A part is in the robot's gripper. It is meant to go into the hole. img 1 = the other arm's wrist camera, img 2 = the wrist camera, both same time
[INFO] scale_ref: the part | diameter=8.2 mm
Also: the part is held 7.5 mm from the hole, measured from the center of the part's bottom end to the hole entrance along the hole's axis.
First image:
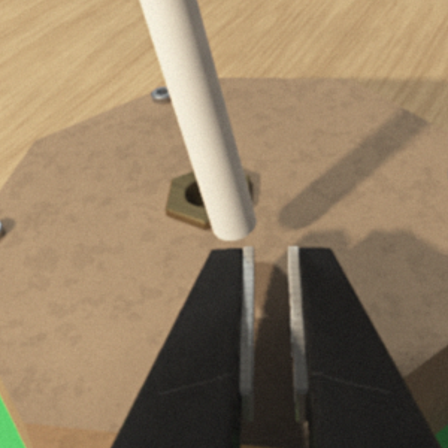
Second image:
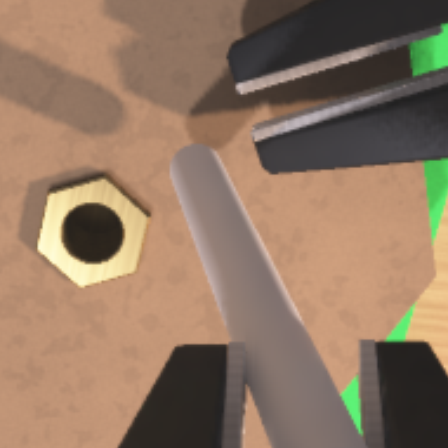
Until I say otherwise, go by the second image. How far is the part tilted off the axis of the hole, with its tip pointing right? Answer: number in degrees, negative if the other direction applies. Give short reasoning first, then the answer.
Tip at (195, 169)
50 mm back along its center line: (253, 300)
If it were straight, that would be at (205, 274)
The difference has a component of 50.1 px right
At about 8.53 px/mm, that's 50.1 / 8.53 = 5.9 mm
Its back end leans asin(5.9 / 50) = 7° that way, so its tip points left
Answer: -7

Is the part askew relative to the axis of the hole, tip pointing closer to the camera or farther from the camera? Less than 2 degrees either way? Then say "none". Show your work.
Tip at (195, 169)
50 mm back along its center line: (253, 300)
If it were straight, that would be at (205, 274)
The difference has a component of 25.3 px farther from the camera
At about 8.02 px/mm, that's 25.3 / 8.02 = 3.2 mm
Its back end leans asin(3.2 / 50) = 4° that way, so its tip points closer to the camera
Answer: Closer

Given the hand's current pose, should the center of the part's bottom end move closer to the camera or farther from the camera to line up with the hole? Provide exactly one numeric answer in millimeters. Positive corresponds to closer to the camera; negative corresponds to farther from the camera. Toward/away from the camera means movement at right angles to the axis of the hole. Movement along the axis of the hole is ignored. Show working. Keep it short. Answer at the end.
The second image: tip at (195, 169), hole at (92, 233)
The first image: tip at (234, 223), hole at (208, 190)
Let g be the gap along the axis, d the offset away from the second image's camera, and s the offset to the right in the second image
s ≈ 15.7 mm
In the second image it looks -12.9 mm out along the axis: 0.3 g + 0.95 d - 0.12 s = -12.9
In the first image it looks -6.7 mm out along the axis: 0.79 g + 0.31 d - 0.53 s = -6.7
Solving: g = 7.5 mm, d = -14.0 mm
Answer: -14.0

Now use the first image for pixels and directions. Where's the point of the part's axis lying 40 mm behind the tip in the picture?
(181, 43)

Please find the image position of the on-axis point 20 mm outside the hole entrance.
(196, 111)

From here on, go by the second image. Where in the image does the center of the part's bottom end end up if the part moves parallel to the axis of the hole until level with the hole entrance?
(194, 157)

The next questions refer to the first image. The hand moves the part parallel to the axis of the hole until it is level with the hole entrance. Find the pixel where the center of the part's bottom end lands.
(238, 254)

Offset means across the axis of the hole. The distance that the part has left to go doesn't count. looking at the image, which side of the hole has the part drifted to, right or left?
right

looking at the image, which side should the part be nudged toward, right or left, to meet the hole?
left
